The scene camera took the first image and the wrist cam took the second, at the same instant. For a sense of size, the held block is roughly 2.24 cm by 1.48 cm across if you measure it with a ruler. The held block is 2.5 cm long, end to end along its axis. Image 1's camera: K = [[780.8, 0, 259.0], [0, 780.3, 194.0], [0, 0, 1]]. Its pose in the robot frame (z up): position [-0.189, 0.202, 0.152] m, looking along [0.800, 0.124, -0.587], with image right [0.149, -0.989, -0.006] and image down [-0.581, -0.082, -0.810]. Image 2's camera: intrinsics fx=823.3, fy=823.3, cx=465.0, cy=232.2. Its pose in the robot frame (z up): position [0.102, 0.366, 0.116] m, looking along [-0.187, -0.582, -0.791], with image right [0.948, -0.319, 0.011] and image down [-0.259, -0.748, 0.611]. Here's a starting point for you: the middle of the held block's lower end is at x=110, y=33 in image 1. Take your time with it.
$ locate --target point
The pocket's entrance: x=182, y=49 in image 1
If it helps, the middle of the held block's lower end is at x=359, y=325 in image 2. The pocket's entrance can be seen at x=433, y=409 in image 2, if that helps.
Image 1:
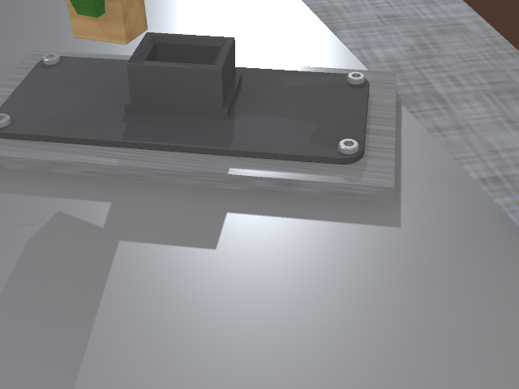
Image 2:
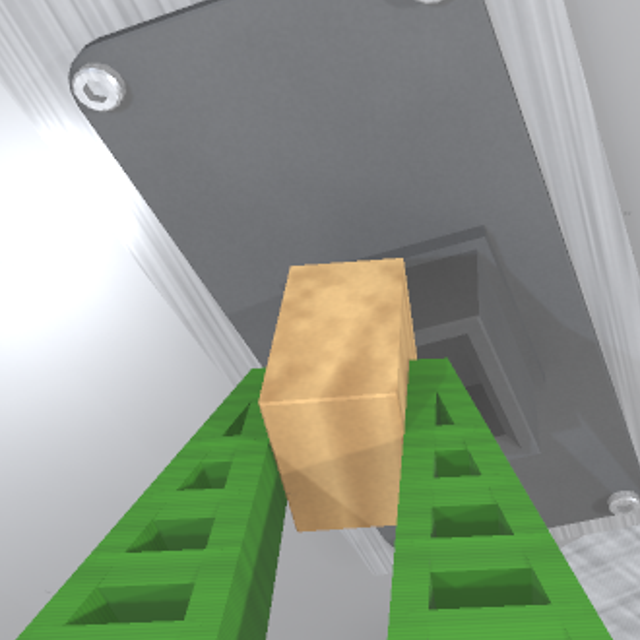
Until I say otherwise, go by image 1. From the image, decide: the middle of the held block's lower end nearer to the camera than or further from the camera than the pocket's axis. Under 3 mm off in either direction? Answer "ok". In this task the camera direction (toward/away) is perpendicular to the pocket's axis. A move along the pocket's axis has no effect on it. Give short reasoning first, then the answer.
Image 1: leading end at x=110, y=33, pocket at x=182, y=49
Image 2: leading end at x=359, y=325, pocket at x=433, y=409
Let g be the gap along the axis, d the offset away from image 1's camera, and s the offset to the right in image 1
s ≈ -25.0 mm
In image 1 it looks 6.9 mm out along the axis: 0.9 g + 0.43 d + 0.02 s = 6.9
In image 2 it looks -10.6 mm across the axis (right is positive): 0.78 d + 0.62 s = -10.6
Solving: g = 5.2 mm, d = 6.3 mm
So: further
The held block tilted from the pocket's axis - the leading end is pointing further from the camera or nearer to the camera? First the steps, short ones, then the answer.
Leading end at x=110, y=33
10 mm back along its center line: x=106, y=7
If it were straight, that would be at x=107, y=7
The difference has a component of 0.6 px further from the camera
At about 1.09 px/mm, that's 0.6 / 1.09 = 0.6 mm
Its back end leans asin(0.6 / 10) = 3° that way, so its leading end points nearer to the camera
So: nearer
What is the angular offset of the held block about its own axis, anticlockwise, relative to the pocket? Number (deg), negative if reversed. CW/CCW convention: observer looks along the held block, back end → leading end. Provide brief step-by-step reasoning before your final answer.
Across its leading end, its midline runs from x=85, y=30 to x=137, y=37
Matched to the pocket, that would run from x=81, y=33 to x=140, y=34
So it's rolled about 15° clockwise
So: -15
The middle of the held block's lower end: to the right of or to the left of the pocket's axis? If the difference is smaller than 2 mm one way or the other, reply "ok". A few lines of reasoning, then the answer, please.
Leading end at x=110, y=33, pocket at x=182, y=49
Gap along the axis ≈ 5.2 mm
Pushed straight in, it lands at x=112, y=47
Its miss has a component of 69.0 px to the left
Scale that way ≈ 2.76 px/mm
Offset = 69.0 / 2.76 = 25.0 mm
So: left
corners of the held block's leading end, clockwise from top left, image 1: x=73, y=37, x=96, y=23, x=148, y=29, x=126, y=45
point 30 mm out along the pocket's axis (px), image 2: x=428, y=585
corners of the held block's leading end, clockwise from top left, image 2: x=290, y=265, x=403, y=256, x=420, y=379, x=319, y=387
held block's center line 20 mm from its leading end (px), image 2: x=346, y=436
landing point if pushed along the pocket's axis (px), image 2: x=362, y=300
